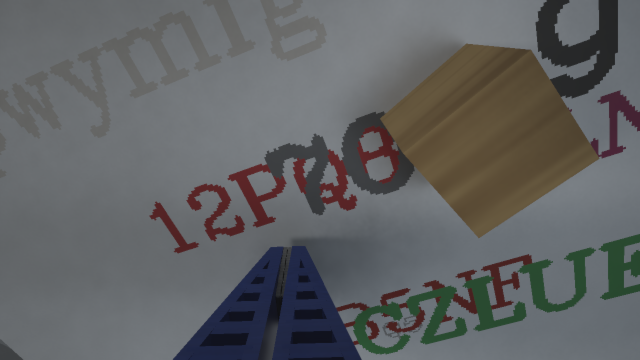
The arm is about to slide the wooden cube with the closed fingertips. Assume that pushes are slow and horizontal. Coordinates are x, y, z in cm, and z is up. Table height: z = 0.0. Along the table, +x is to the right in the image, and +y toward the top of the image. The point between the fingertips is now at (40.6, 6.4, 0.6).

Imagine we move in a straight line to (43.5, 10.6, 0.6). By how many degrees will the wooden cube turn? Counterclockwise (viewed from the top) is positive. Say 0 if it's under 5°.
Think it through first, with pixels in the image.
The push goes from (289, 259) to (402, 118).
In the image, it goes mostly up.
The center of mass is at (472, 135). Projected to the push's height, it's at (459, 126).
The push's line passes left of the center of mass.
Pushing up, left of the center of mass, turns it clockwise.
Answer: -41

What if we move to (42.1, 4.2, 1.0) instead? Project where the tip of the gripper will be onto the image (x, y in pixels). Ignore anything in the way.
(336, 324)
